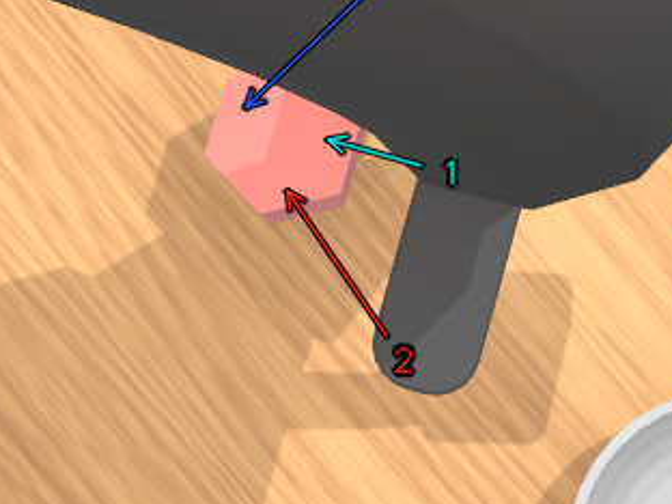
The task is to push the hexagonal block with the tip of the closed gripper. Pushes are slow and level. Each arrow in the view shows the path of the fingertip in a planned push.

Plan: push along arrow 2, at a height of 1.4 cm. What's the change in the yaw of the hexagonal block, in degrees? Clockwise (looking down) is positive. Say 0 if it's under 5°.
14

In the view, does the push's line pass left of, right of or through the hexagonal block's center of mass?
Left of it

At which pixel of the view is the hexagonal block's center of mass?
(287, 143)

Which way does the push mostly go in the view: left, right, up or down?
up

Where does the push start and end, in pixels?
From (387, 336) to (287, 191)
